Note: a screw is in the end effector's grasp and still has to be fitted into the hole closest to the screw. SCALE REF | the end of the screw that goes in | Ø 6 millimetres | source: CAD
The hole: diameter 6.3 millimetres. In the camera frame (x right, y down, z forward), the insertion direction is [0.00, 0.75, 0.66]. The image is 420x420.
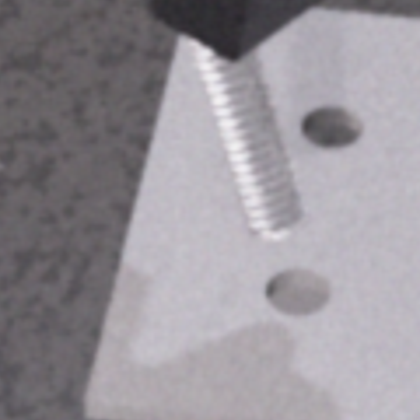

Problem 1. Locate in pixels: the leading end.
[279, 225]
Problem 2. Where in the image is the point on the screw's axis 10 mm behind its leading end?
[250, 133]
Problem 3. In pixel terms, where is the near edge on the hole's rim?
[297, 316]
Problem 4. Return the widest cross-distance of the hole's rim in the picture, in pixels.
66
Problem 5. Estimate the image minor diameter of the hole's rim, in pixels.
47
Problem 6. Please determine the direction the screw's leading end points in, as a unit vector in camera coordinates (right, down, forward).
[0.27, 0.87, 0.42]
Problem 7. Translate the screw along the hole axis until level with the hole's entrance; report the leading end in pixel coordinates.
[278, 305]
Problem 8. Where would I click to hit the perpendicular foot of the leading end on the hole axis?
[299, 212]
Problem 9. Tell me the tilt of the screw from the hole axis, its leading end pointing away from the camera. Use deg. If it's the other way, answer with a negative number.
-15
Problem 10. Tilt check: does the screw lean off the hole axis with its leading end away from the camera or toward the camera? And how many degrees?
15 degrees toward
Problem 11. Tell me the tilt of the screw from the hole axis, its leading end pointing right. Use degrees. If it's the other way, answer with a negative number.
16
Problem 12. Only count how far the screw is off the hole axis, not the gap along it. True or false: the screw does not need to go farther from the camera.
False
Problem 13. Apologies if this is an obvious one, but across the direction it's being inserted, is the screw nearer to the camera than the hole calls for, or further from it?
nearer
